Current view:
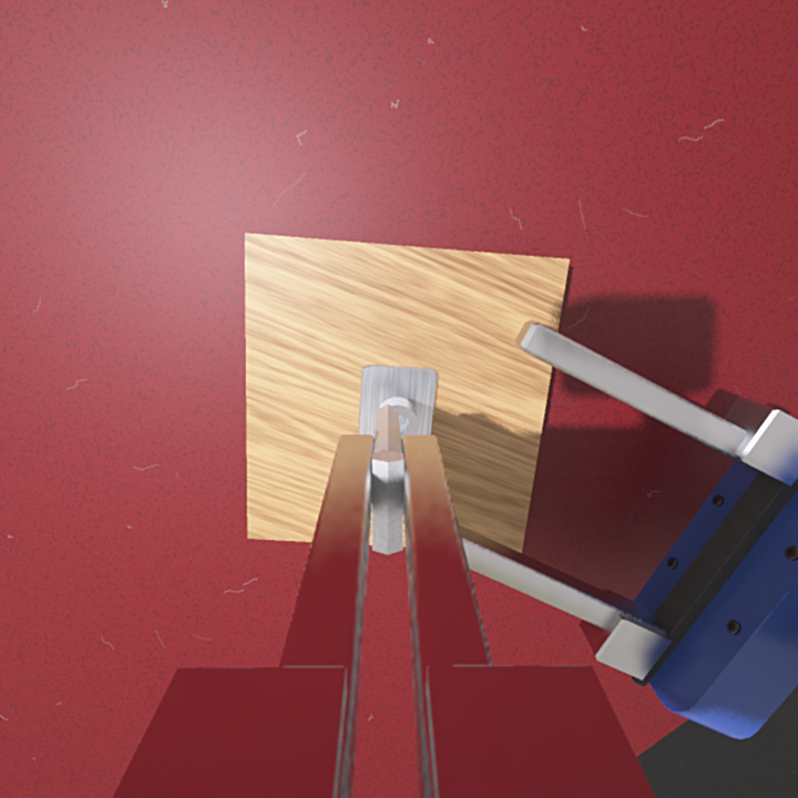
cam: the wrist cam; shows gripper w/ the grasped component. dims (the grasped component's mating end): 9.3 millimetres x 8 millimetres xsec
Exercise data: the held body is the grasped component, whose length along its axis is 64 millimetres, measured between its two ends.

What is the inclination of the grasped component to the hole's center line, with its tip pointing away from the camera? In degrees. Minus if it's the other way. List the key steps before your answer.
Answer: If it were straight, the grasped component would be seen about 17° from end-on
It's seen about 15° from end-on
Its tail end leans 17 - 15 = 2° nearer to the camera, so its tip points further from the camera
So: 2
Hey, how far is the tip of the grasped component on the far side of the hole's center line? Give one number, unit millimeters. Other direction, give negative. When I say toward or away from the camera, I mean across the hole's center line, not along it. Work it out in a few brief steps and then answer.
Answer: Tip at [387, 415], hole at [397, 425]
Gap along the axis ≈ 12.1 mm
Pushed straight in, it lands at [387, 406]
Its miss has a component of 19.2 px nearer to the camera
Scale that way ≈ 2.34 px/mm
Offset = 19.2 / 2.34 = 8.2 mm
So: -8.2
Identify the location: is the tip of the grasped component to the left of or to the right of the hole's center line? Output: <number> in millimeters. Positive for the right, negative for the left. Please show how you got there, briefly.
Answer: Tip at [387, 415], hole at [397, 425]
Gap along the axis ≈ 12.1 mm
Pushed straight in, it lands at [387, 406]
Its miss has a component of 9.3 px to the left
Scale that way ≈ 2.45 px/mm
Offset = 9.3 / 2.45 = 3.8 mm
So: -3.8
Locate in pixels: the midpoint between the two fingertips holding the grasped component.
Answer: [387, 450]
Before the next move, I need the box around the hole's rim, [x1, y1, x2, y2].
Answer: [386, 414, 408, 436]
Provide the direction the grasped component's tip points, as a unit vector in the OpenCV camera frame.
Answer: [-0.02, -0.22, 0.97]
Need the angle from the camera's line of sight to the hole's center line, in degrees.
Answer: 19
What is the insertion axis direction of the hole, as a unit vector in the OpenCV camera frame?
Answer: [-0.02, -0.27, 0.96]
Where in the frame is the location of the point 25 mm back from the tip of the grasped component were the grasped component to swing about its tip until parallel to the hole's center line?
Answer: [387, 437]
